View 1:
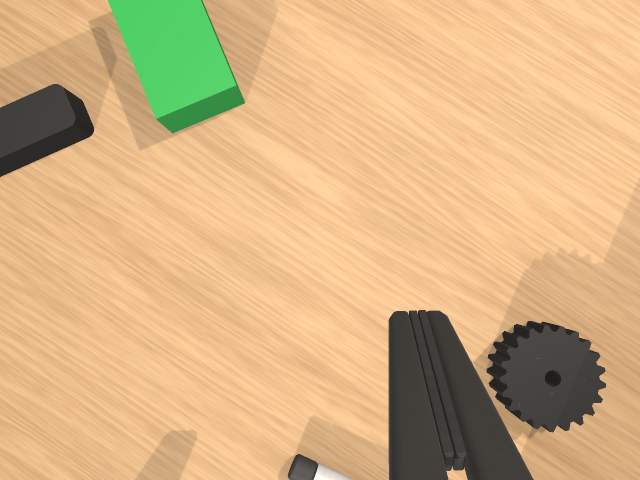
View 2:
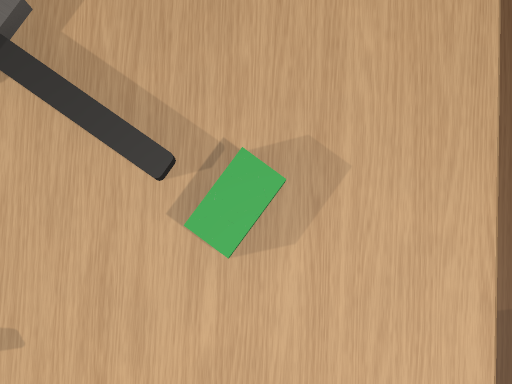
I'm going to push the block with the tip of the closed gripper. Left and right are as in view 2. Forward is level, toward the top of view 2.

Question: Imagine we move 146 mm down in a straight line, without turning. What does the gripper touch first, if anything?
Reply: The table
